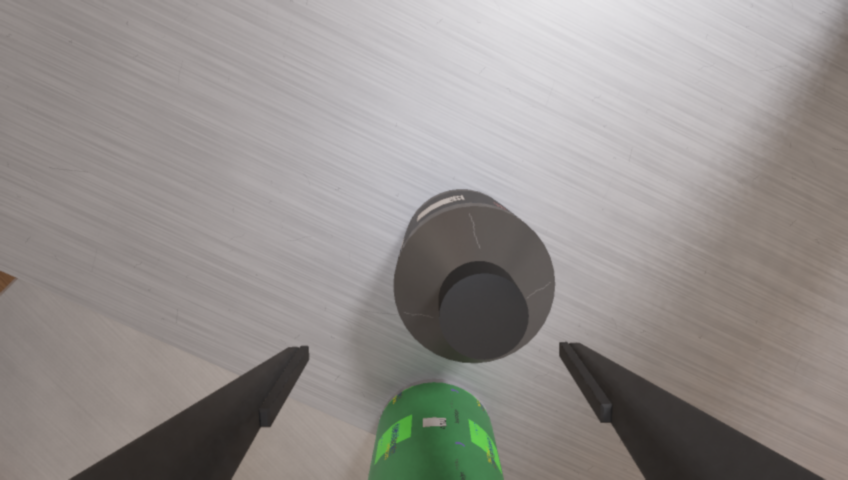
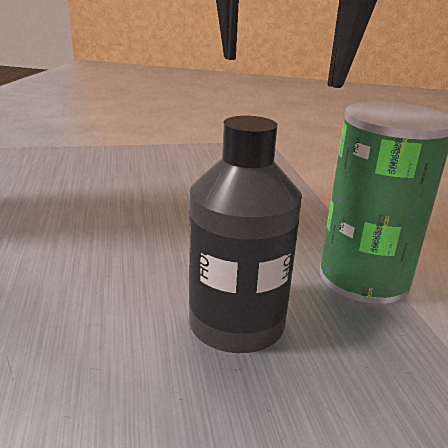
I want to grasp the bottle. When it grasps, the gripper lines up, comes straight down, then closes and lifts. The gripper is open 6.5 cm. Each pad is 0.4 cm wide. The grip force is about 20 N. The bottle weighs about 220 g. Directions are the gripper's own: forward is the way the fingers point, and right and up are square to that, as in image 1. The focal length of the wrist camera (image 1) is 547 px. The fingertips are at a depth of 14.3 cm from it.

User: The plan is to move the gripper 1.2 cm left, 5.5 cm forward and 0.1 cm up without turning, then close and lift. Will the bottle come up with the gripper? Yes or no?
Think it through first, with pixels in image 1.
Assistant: Open fingertips: (309, 294) and (489, 291)
Their height above the table: 10.3 cm
Way in: a finger hits the bottle at (500, 307).
Answer: No
